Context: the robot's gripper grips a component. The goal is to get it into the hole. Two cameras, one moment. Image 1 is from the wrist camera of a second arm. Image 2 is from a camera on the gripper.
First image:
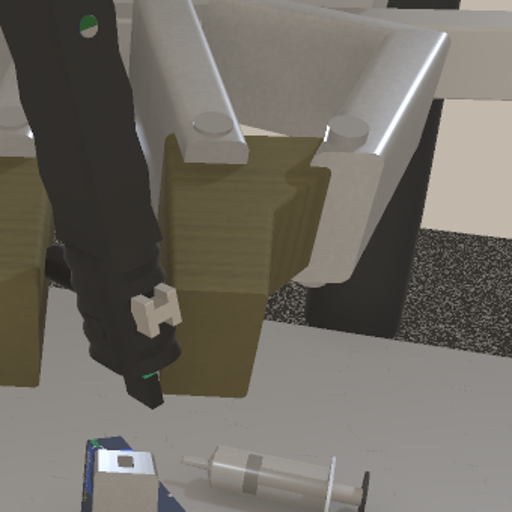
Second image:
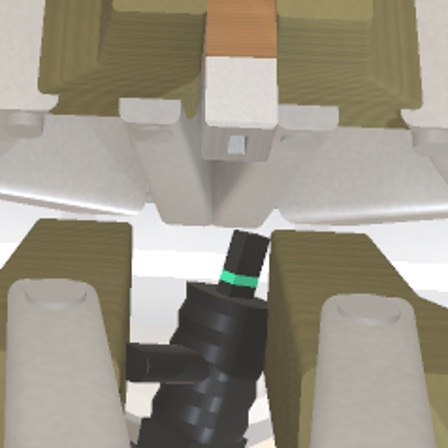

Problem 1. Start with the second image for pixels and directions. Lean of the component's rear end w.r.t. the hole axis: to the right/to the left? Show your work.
Tip at (252, 233)
10 mm back along its center line: (222, 335)
If it were straight, that would be at (253, 340)
The difference has a component of 30.3 px to the left
At about 10.72 px/mm, that's 30.3 / 10.72 = 2.8 mm
Its rear end leans asin(2.8 / 10) = 16° that way, so its tip points to the right
So: Left
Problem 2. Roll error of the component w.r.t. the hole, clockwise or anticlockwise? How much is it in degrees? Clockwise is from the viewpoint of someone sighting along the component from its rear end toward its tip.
Anticlockwise, 32 deg
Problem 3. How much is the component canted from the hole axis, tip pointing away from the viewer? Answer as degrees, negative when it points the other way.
-21
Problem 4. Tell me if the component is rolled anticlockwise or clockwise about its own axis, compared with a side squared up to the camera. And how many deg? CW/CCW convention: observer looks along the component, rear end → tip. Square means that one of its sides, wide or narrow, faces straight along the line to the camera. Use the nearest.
Anticlockwise, 29 deg
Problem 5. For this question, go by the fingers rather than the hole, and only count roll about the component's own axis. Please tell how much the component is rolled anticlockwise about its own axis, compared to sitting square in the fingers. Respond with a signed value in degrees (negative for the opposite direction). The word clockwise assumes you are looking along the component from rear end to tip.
+35
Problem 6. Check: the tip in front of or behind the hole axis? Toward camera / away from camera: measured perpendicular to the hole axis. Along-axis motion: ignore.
Behind
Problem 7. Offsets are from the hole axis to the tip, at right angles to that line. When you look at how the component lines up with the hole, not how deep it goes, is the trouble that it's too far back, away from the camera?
Yes
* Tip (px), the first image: (145, 399)
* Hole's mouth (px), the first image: (125, 461)
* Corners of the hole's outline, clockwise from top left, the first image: (117, 455), (132, 456), (134, 467), (118, 466)
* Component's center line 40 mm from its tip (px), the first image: (56, 21)
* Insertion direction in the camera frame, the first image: [-0.04, 0.99, 0.13]
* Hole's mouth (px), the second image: (237, 144)
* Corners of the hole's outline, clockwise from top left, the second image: (230, 135), (248, 136), (244, 153), (227, 153)
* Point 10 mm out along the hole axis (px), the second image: (237, 246)
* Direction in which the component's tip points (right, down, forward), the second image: [0.30, -0.95, 0.12]
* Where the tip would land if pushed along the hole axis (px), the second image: (252, 157)
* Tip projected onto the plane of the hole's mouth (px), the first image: (141, 470)
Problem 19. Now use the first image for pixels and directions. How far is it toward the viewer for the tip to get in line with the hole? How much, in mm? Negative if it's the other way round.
-3.1
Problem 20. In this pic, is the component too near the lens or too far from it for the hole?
Too near
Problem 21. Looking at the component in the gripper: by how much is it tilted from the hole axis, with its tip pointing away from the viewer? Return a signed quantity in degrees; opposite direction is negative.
+22
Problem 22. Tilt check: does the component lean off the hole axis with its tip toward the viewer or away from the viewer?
Away
